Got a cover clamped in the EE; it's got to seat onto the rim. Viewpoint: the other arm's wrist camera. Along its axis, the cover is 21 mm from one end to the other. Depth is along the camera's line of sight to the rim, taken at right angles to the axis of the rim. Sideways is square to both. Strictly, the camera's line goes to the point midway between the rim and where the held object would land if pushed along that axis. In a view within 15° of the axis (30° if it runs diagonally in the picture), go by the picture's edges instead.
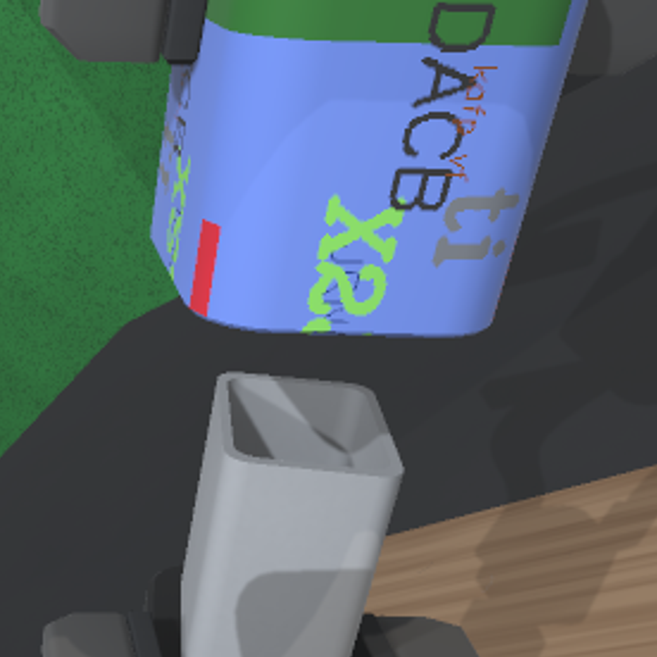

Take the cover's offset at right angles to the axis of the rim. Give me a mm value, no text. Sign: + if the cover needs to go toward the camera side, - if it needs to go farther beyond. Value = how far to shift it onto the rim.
-10.5
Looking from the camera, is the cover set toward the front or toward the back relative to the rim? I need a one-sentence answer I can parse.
It is set toward the front.
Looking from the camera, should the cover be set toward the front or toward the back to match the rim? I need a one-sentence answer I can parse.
It should be set toward the back.
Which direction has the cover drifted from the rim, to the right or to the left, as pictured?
It has drifted to the left.
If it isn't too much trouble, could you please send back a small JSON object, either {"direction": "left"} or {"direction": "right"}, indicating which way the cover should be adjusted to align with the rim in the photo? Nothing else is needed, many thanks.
{"direction": "right"}
